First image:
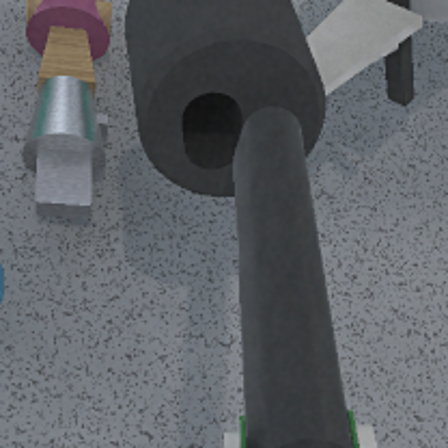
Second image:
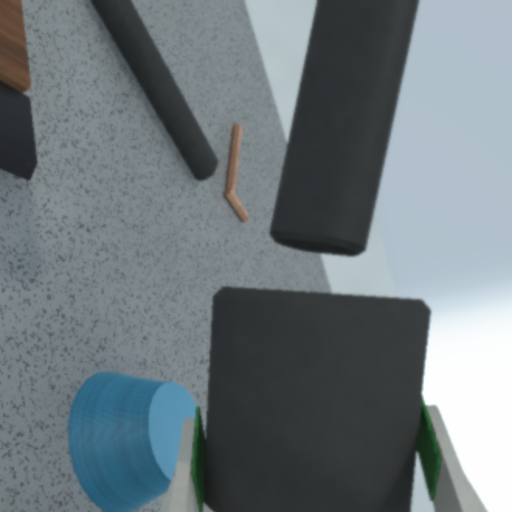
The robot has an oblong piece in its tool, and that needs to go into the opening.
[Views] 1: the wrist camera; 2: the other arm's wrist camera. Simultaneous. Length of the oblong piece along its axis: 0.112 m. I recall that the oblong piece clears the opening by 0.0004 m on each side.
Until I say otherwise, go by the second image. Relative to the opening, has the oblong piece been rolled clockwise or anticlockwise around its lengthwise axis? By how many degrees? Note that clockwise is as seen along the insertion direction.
20.1 degrees clockwise
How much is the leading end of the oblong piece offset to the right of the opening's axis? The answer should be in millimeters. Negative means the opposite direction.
-1
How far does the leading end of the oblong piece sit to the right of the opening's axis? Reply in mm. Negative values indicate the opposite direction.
-1
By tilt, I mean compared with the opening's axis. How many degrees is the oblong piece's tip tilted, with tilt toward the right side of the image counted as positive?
-7.7°
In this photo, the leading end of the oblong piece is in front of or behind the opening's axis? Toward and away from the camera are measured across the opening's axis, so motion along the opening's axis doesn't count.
In front
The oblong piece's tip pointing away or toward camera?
toward
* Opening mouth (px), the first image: (212, 132)
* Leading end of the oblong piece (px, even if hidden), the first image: (266, 145)
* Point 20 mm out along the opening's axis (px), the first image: (223, 180)
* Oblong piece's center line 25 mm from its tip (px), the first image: (272, 199)
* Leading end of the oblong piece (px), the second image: (315, 247)
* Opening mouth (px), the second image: (315, 292)
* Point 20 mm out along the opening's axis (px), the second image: (322, 202)
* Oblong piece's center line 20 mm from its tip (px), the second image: (335, 151)
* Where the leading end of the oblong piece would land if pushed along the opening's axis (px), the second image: (312, 292)
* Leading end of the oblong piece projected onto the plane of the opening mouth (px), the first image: (260, 124)
